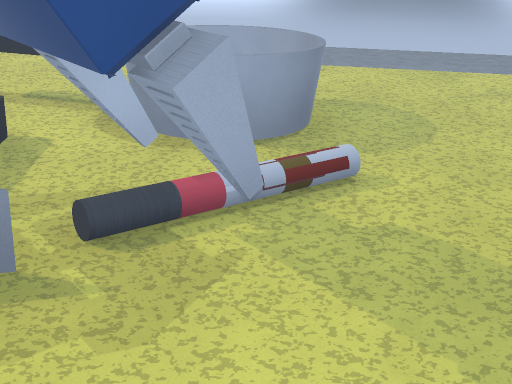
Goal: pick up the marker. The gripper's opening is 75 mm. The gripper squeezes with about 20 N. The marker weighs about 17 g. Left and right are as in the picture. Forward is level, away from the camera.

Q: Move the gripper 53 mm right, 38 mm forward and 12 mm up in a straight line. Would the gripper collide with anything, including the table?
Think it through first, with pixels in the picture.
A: Path of the gripper's tip: (196, 163) to (319, 115)
Height above the table: 22 mm to 34 mm
Nothing is in the way.
Answer: No
